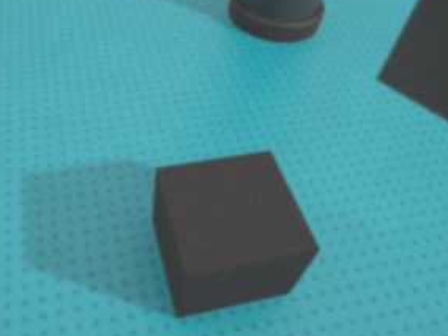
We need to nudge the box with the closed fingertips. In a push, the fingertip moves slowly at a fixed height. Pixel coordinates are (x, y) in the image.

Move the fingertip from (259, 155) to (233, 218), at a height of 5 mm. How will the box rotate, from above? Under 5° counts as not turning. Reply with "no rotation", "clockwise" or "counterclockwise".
clockwise
